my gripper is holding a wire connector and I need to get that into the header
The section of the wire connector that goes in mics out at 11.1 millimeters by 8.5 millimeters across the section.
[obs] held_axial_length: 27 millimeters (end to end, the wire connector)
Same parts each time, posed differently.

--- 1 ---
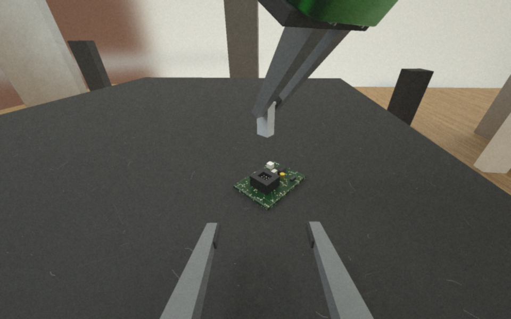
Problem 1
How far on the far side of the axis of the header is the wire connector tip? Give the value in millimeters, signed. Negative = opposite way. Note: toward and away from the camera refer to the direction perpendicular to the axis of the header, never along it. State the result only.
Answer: 0.0
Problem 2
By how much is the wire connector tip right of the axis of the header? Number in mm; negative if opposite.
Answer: 0.0
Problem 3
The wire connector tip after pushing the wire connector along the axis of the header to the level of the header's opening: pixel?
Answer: (264, 175)
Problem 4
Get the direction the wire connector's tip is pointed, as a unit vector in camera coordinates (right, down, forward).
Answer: [0.02, 0.85, 0.53]

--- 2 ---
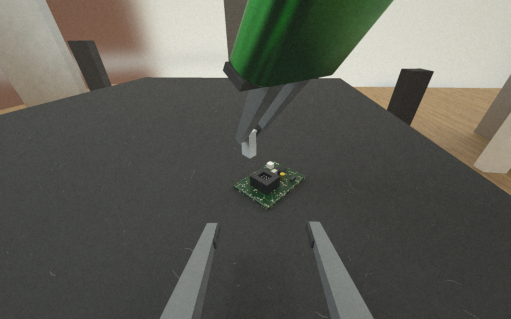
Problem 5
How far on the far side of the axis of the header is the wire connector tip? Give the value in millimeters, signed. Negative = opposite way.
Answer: 13.9
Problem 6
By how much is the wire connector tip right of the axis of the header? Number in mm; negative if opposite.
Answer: -14.8
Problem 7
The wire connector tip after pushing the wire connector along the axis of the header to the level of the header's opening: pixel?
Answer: (249, 167)
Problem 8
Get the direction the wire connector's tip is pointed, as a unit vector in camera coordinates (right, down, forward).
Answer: [0.02, 0.81, 0.58]

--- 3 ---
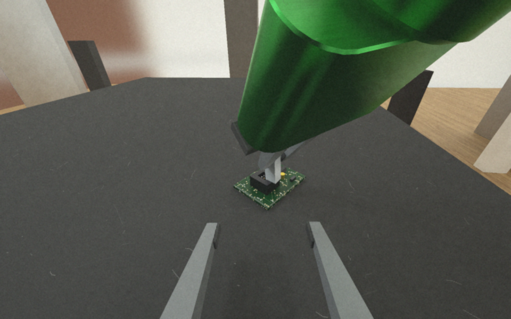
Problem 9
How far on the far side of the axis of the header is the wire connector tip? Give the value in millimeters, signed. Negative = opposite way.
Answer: -5.0
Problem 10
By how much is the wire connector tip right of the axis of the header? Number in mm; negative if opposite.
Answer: 7.8
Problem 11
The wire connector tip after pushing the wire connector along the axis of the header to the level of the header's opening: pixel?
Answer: (273, 179)
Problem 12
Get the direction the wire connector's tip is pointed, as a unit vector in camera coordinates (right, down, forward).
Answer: [0.09, 0.81, 0.59]

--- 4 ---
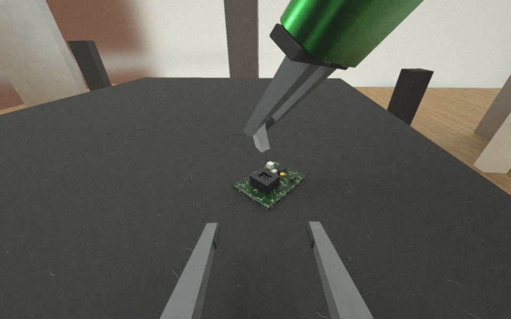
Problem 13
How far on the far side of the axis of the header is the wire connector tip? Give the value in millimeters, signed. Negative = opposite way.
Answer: 5.5
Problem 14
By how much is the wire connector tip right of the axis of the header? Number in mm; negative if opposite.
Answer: -2.3
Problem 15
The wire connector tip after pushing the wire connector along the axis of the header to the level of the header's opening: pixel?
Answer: (262, 172)
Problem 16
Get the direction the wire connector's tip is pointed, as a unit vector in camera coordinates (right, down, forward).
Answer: [0.21, 0.72, 0.66]

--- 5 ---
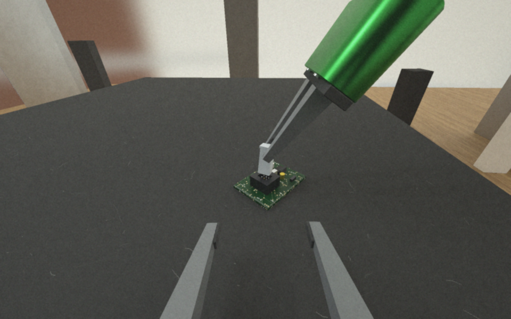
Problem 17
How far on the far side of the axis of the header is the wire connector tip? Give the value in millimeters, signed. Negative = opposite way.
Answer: 0.1
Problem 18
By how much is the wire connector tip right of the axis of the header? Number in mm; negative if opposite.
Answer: 0.0
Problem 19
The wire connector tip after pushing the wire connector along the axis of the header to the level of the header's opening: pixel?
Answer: (264, 175)
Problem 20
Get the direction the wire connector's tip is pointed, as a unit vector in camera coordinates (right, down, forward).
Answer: [-0.08, 0.90, 0.42]

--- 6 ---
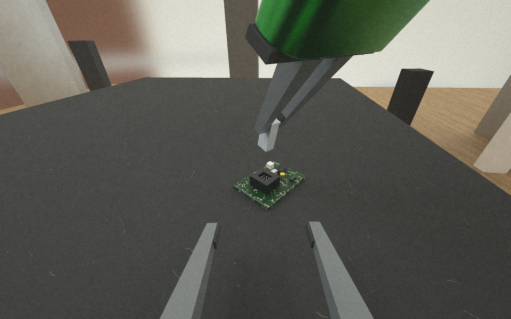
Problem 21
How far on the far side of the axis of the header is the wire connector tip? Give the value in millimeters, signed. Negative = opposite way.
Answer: 0.1
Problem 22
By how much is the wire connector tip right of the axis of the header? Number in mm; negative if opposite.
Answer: 0.1
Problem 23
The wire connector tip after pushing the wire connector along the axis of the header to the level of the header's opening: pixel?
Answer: (264, 175)
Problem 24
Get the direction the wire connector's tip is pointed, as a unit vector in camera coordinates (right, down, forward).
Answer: [-0.13, 0.73, 0.67]

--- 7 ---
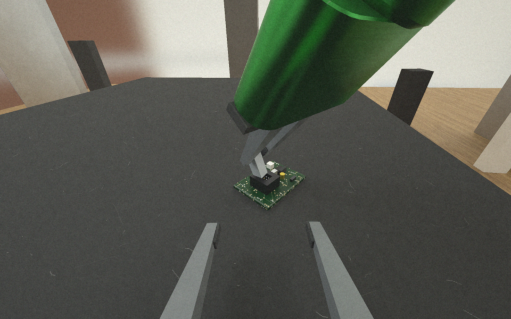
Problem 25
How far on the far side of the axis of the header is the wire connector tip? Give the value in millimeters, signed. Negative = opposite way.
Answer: -0.5
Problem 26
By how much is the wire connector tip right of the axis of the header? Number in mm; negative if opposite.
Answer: -4.3
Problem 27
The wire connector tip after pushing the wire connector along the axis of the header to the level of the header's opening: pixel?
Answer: (260, 176)
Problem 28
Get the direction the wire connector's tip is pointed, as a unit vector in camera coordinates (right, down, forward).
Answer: [0.29, 0.78, 0.56]

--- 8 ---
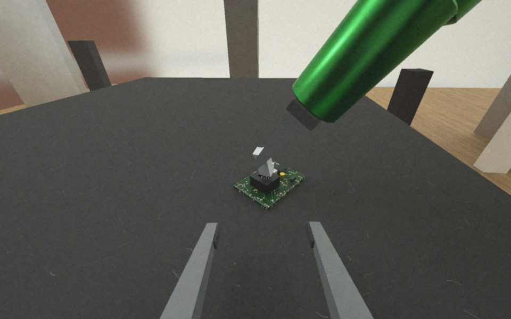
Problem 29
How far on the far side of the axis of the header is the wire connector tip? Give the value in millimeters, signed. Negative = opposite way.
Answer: -0.6
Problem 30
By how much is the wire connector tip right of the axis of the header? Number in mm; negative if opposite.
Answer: 1.9
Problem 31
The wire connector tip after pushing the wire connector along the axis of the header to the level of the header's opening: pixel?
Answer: (266, 176)
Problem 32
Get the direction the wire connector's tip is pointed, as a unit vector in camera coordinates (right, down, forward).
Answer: [0.21, 0.70, 0.68]
